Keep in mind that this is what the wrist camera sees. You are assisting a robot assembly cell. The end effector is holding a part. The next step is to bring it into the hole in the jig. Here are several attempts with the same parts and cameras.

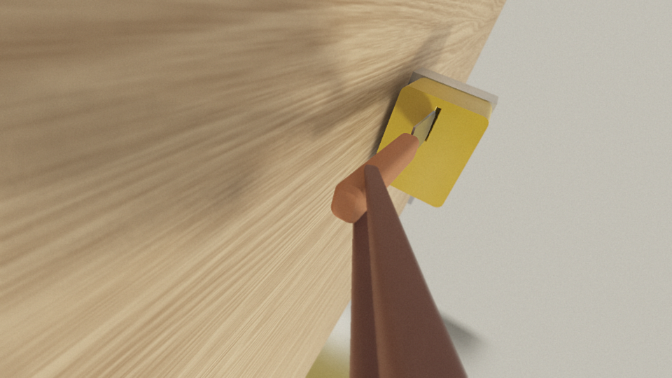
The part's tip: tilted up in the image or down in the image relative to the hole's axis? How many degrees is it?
down, 1°

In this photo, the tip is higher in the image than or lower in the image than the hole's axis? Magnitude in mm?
0.0 mm

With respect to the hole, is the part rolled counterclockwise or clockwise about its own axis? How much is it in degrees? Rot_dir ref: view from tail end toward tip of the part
counterclockwise, 4°

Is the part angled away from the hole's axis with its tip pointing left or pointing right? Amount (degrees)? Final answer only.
right, 2°
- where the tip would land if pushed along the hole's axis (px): [431, 124]
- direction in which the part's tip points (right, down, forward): [0.47, -0.38, 0.80]

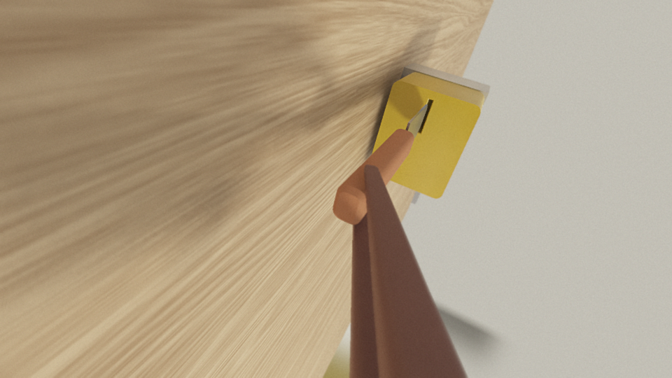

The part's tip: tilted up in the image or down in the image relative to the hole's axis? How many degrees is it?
0°

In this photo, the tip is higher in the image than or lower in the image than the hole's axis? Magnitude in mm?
higher, 0.1 mm

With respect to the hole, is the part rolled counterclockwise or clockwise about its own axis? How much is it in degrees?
0°

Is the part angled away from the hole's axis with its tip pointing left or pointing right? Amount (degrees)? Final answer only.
0°
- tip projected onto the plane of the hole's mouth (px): [424, 116]
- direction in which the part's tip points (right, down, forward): [0.42, -0.42, 0.80]

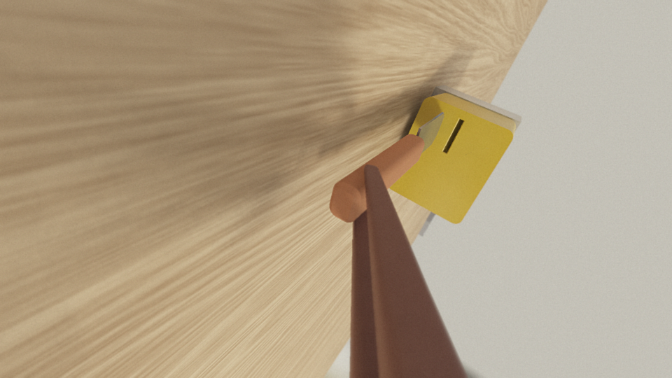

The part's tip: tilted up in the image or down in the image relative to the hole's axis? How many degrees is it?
up, 4°

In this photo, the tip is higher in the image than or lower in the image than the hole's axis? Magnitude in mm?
higher, 6.4 mm

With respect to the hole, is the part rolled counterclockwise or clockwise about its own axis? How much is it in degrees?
counterclockwise, 4°

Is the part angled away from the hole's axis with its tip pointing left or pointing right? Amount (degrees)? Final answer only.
right, 2°
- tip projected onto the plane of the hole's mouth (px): [440, 126]
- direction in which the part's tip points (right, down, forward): [0.52, -0.36, 0.78]

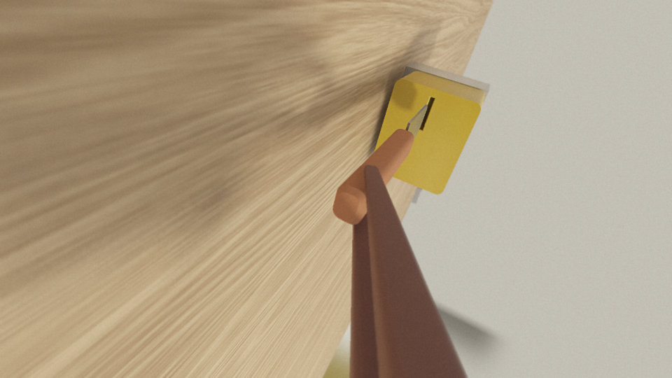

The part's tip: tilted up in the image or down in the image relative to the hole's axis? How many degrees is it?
0°

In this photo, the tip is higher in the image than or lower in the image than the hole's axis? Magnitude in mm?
0.0 mm

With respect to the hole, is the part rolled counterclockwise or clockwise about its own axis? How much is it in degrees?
0°

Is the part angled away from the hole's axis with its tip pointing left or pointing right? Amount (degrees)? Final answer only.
0°
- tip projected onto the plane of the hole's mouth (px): [426, 114]
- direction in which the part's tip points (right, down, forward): [0.42, -0.42, 0.80]
